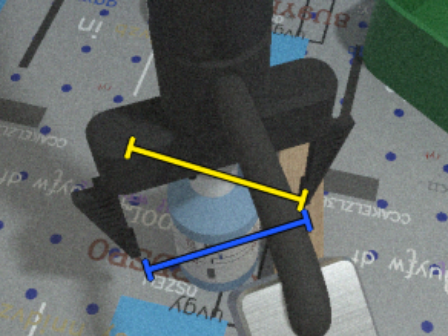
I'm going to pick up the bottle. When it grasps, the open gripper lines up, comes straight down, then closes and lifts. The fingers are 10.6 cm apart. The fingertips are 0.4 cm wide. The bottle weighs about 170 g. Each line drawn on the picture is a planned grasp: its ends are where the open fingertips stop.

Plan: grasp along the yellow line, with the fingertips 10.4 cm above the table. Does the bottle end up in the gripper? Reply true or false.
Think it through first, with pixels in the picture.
Open fingertips: (130, 147) and (302, 200)
Way in: clear.
The fingers overlap it by 1.3 cm from their tips.
Width at the pads: 2.7 cm
Once gripped, the pads press on it head-on.
Weight: about 170 g
Center of mass: (216, 221), 0.1 cm horizontally from the middle of where it's gripped
The pads can hold that.
Answer: true
